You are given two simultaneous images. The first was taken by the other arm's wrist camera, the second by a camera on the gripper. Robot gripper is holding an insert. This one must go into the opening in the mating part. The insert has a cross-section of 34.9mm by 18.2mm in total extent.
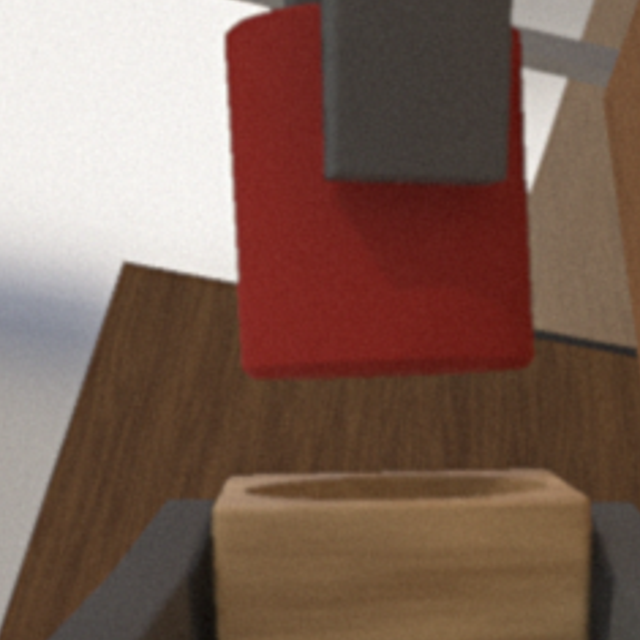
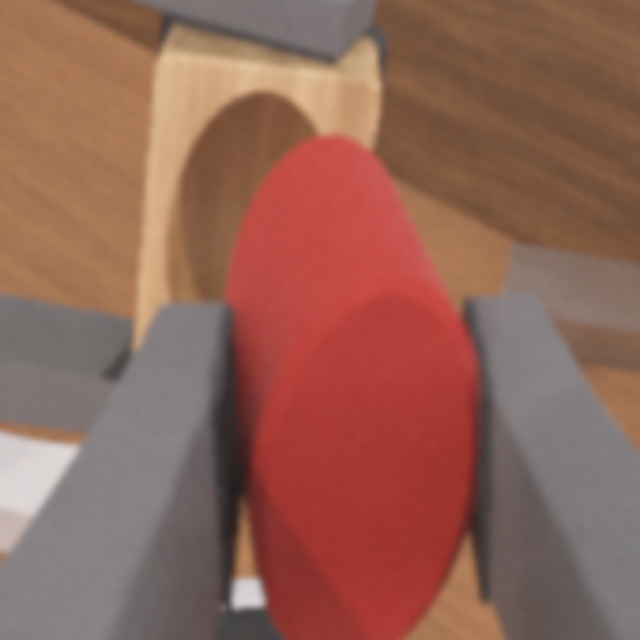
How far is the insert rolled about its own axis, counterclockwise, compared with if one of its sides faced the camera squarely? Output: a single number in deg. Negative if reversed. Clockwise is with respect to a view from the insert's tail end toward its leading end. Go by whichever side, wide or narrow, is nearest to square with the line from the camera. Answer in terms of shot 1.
3.9
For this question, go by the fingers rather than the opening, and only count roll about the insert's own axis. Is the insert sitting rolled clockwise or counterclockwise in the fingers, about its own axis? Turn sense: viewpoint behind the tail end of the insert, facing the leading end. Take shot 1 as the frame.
clockwise
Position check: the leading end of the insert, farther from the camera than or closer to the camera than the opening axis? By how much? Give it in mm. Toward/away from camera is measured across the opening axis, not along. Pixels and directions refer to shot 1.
7.0 mm farther
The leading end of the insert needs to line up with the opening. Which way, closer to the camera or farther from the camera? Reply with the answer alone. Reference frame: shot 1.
closer
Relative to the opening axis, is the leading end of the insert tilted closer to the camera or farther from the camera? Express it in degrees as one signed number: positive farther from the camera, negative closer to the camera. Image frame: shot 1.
-6.1
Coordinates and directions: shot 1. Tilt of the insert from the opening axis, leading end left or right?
right
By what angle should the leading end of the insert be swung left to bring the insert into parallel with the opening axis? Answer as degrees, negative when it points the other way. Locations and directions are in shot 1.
2.1
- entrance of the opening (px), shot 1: (398, 487)
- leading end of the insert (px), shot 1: (391, 374)
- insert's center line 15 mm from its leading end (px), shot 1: (384, 246)
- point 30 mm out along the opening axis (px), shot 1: (395, 219)
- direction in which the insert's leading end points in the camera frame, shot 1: [0.05, 1.00, 0.07]
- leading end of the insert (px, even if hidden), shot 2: (314, 296)
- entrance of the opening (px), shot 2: (251, 246)
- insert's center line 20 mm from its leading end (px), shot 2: (338, 378)
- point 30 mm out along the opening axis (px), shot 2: (236, 363)
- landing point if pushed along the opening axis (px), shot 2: (315, 251)
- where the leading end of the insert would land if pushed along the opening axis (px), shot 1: (392, 478)
